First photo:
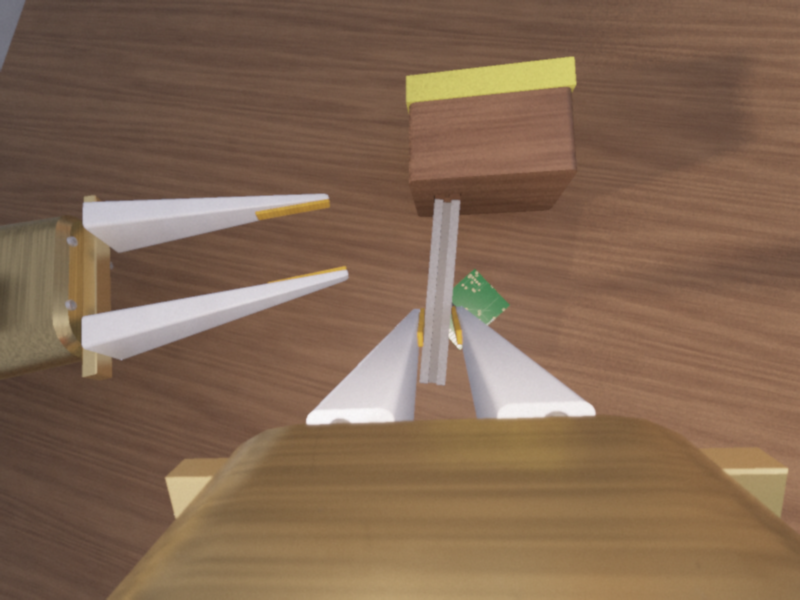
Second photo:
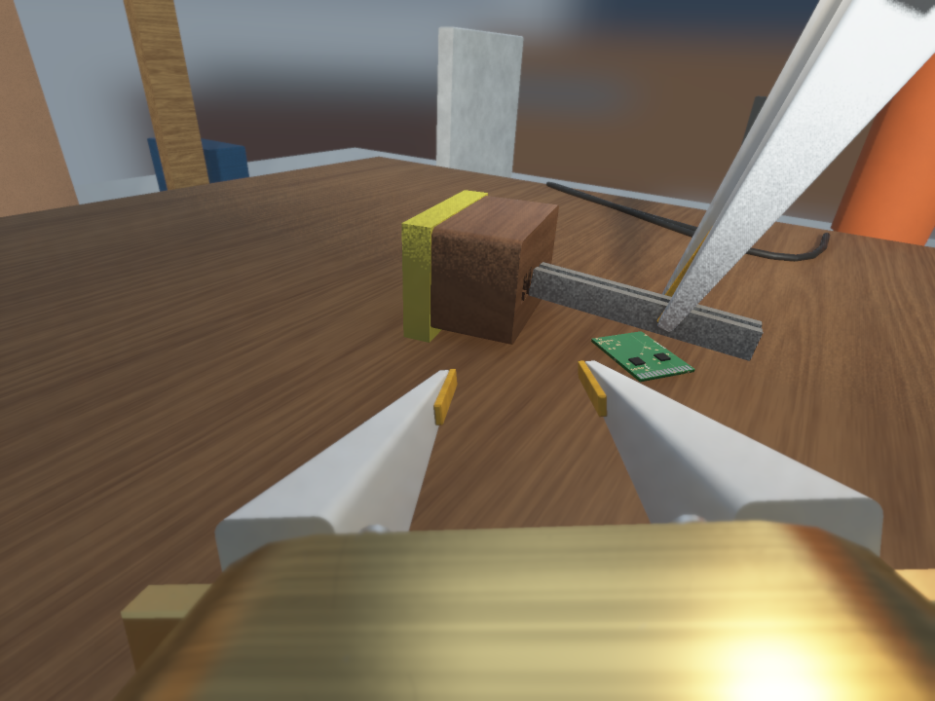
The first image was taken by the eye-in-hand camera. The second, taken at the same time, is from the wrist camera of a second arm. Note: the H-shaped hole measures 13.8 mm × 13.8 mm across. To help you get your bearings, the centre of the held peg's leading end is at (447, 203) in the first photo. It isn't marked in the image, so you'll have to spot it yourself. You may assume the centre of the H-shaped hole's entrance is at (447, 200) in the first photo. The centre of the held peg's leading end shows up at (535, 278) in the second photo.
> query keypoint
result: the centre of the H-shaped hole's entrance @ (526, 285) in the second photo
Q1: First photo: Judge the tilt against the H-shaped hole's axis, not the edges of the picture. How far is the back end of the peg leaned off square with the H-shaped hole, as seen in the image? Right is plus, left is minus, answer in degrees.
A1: -6°

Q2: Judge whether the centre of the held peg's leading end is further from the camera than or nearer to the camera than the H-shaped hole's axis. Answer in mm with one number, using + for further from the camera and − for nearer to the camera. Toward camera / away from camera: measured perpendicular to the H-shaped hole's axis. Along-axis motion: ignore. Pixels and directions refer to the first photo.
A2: -4.1

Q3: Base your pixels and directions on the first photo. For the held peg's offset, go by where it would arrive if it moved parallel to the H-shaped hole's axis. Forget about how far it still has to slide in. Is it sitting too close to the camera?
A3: Yes

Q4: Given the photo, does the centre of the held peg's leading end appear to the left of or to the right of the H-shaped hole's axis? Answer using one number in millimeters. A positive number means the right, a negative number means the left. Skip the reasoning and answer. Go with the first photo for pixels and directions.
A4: 0.0

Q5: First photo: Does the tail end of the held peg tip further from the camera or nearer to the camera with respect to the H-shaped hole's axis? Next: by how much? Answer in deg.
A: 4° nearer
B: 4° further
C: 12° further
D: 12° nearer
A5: B

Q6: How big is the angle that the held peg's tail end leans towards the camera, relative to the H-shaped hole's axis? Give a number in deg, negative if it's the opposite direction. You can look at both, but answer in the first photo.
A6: -4

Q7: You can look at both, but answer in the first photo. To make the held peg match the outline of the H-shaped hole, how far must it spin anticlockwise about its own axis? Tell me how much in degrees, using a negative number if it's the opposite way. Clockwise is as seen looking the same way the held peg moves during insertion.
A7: 2

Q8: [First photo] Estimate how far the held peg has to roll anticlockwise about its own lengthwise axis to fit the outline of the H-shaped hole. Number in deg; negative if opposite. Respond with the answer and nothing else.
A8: 2
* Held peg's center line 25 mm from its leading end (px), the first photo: (443, 251)
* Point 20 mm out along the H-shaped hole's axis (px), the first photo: (447, 236)
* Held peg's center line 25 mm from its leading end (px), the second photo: (589, 293)
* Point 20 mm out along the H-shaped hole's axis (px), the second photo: (570, 293)
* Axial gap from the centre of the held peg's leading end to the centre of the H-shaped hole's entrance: 3.6 mm
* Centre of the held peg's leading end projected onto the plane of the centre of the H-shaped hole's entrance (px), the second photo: (527, 277)
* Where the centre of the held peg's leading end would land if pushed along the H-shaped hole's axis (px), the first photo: (447, 196)
